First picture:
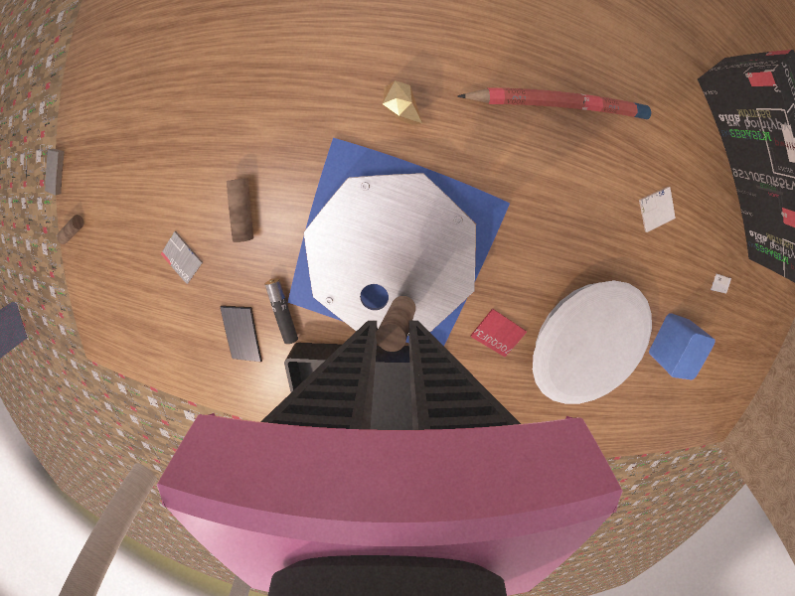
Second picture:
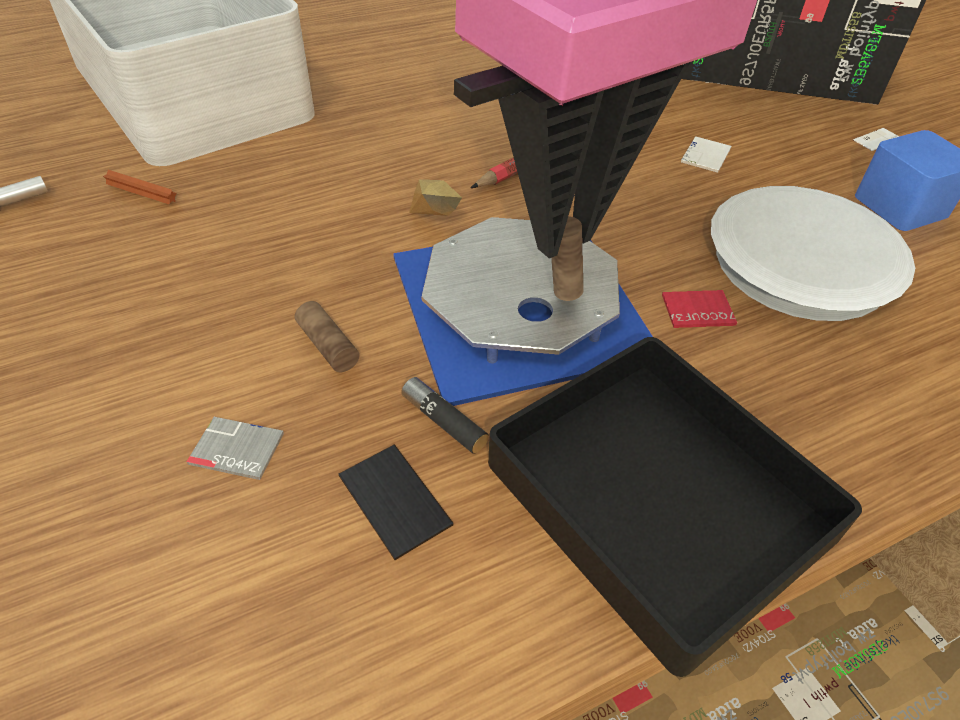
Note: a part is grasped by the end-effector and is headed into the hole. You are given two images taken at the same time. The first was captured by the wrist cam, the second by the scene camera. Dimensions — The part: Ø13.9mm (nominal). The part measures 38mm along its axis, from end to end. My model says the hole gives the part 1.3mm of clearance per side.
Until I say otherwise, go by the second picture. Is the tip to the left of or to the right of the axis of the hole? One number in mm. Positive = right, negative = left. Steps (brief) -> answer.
Tip at x=568, y=290, hole at x=535, y=309
Gap along the axis ≈ 5.8 mm
Pushed straight in, it lands at x=567, y=299
Its miss has a component of 30.4 px right
Scale that way ≈ 2.14 px/mm
Offset = 30.4 / 2.14 = 14.2 mm
So: 14.2
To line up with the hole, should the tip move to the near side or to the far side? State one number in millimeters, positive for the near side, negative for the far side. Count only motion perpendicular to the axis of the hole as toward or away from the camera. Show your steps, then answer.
The second picture: tip at x=568, y=290, hole at x=535, y=309
The first picture: tip at x=403, y=307, hole at x=374, y=297
Let g be the gap along the axis, d the offset away from the second picture's camera, and s the offset to the right in the second picture
s ≈ 14.2 mm
In the second picture it looks 10.4 mm out along the axis: 0.73 g + 0.69 d - 0.02 s = 10.4
In the first picture it looks 1.7 mm out along the axis: 0.41 g - 0.78 d + 0.47 s = 1.7
Solving: g = 5.8 mm, d = 9.4 mm
So: 9.4
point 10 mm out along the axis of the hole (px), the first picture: x=372, y=304
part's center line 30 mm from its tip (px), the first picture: x=393, y=330
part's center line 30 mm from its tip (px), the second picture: x=566, y=240
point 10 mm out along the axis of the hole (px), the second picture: x=537, y=293
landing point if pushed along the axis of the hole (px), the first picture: x=403, y=303
